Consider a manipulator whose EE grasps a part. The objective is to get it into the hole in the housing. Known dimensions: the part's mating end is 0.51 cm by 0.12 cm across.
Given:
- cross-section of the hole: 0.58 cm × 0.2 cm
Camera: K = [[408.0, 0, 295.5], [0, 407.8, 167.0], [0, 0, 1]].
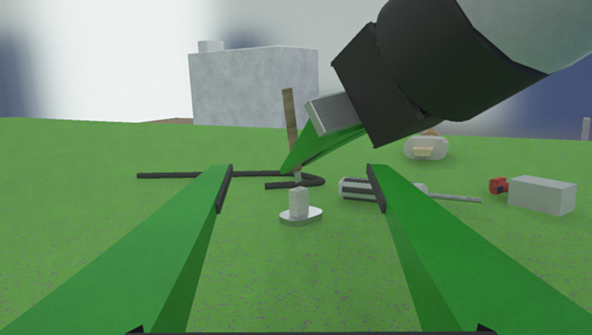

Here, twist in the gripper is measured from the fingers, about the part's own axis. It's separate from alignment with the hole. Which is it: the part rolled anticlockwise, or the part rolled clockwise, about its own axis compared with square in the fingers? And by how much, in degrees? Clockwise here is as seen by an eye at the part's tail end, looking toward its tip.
Unclear from this view: probably between 28 deg clockwise and 38 deg anticlockwise. A closer look or another angle would help.

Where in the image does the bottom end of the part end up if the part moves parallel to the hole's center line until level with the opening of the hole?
[298, 188]

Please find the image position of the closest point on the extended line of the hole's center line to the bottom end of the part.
[298, 182]

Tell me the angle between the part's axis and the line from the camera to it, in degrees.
70 deg

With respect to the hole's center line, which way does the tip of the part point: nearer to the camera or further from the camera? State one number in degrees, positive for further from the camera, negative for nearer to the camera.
6

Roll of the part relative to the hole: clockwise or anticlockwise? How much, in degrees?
Can't tell exactly from this view: probably between 48 deg clockwise and 18 deg anticlockwise. A closer look or another angle would help.

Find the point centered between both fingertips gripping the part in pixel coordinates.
[293, 167]

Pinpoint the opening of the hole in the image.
[298, 188]

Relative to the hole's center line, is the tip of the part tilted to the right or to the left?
right

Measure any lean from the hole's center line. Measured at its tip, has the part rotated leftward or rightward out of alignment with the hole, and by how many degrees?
Rightward, 5°

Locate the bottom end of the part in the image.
[298, 181]

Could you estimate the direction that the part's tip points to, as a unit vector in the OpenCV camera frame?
[0.12, 0.94, 0.31]

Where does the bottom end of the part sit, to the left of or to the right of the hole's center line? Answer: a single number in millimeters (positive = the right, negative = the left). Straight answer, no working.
0

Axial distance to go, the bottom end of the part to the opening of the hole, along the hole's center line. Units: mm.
5 mm

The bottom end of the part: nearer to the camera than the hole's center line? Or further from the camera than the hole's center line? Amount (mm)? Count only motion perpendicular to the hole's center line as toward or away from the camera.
Hard to tell from this view: probably between 7 mm nearer and 5 mm further. I'd look again from closer, or from another side.
